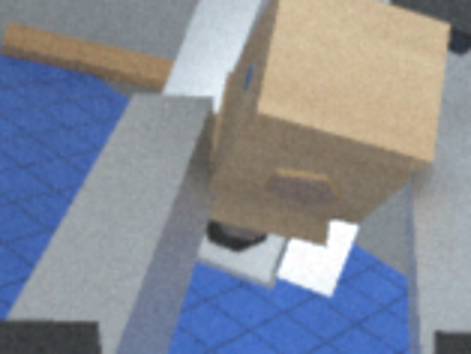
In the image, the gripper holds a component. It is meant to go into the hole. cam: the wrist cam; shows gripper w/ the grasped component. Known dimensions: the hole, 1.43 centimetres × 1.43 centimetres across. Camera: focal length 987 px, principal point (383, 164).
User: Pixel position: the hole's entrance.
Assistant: (237, 213)

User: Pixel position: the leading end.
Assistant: (242, 209)

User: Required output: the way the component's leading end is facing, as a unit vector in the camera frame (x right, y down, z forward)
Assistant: [-0.36, 0.33, 0.87]

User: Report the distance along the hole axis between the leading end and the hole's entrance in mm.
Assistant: Unclear from nearly end-on: about 8 to 30 mm. A side view would settle it.

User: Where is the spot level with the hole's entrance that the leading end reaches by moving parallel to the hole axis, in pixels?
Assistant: (245, 215)

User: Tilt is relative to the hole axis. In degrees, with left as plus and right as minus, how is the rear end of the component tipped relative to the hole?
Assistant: -15°

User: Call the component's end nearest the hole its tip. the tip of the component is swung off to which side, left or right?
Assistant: left

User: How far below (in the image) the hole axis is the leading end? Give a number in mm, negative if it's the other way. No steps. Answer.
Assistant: 0.5

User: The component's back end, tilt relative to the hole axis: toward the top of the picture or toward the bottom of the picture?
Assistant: up

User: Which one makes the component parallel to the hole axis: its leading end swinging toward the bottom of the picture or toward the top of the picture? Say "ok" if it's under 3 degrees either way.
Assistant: up
